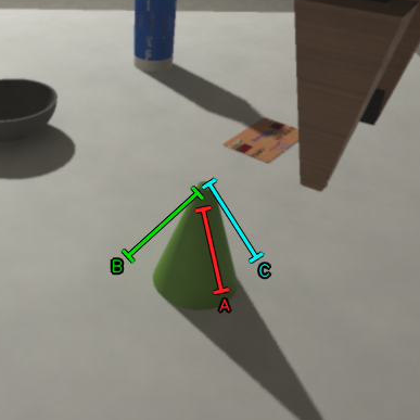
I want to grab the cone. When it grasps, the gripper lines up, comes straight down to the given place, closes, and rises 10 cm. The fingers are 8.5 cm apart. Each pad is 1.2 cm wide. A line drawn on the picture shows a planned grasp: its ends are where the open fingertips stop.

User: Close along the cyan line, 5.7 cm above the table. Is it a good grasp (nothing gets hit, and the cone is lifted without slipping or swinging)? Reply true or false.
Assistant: false
